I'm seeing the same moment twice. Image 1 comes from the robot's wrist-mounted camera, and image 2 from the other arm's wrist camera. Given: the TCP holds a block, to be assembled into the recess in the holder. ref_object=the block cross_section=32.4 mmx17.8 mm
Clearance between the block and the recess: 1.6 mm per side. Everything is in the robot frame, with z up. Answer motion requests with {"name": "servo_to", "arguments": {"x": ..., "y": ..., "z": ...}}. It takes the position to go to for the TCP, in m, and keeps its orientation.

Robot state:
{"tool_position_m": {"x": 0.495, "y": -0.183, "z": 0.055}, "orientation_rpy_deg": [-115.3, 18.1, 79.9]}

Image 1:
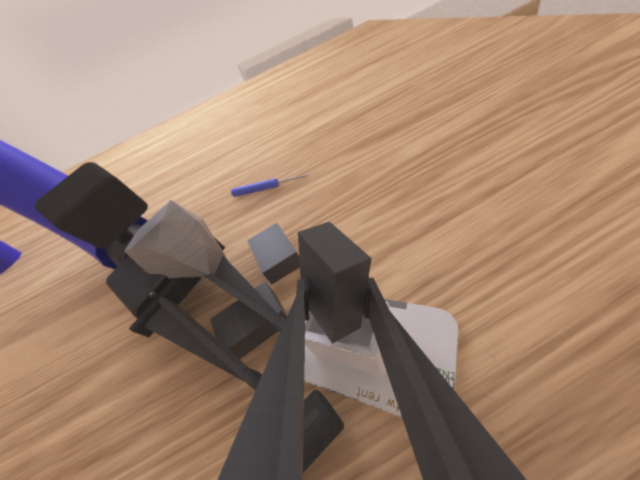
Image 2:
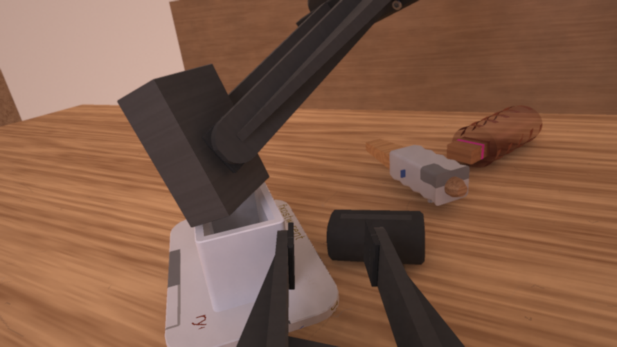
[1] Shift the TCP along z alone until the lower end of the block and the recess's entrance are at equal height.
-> {"name": "servo_to", "arguments": {"x": 0.495, "y": -0.183, "z": 0.051}}
